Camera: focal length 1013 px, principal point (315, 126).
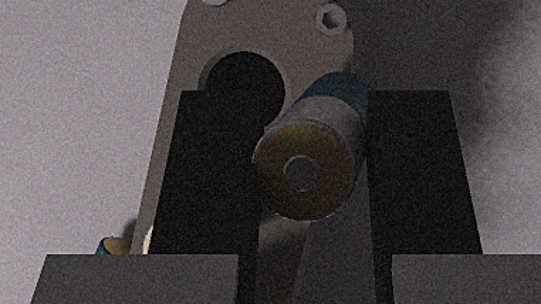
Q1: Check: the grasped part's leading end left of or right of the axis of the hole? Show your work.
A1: Tip at (341, 110), hole at (243, 92)
Gap along the axis ≈ 7.4 mm
Pushed straight in, it lands at (344, 103)
Its miss has a component of 100.2 px right
Scale that way ≈ 5.23 px/mm
Offset = 100.2 / 5.23 = 19.2 mm
Answer: Right
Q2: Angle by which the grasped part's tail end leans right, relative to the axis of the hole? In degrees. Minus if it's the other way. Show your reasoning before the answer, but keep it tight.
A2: Tip at (341, 110)
50 mm back along its center line: (302, 171)
If it were straight, that would be at (312, 171)
The difference has a component of 9.7 px left
At about 7.43 px/mm, that's 9.7 / 7.43 = 1.3 mm
Its tail end leans asin(1.3 / 50) = 1° that way, so its tip points right
Answer: -1
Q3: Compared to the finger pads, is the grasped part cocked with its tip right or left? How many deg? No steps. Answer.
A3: Right, 7 degrees
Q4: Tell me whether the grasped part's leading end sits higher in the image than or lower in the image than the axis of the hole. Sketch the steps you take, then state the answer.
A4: Tip at (341, 110), hole at (243, 92)
Gap along the axis ≈ 7.4 mm
Pushed straight in, it lands at (344, 103)
Its miss has a component of 9.2 px down in the image
Scale that way ≈ 5.21 px/mm
Offset = 9.2 / 5.21 = 1.8 mm
Answer: Lower
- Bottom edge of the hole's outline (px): (244, 132)
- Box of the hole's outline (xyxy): [204, 52, 284, 132]
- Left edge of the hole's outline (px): (203, 92)
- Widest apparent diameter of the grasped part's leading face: 78 px
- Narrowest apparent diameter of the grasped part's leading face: 76 px
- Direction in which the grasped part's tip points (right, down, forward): [0.13, -0.18, 0.98]
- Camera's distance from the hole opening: 19.4 cm
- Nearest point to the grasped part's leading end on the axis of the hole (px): (237, 98)
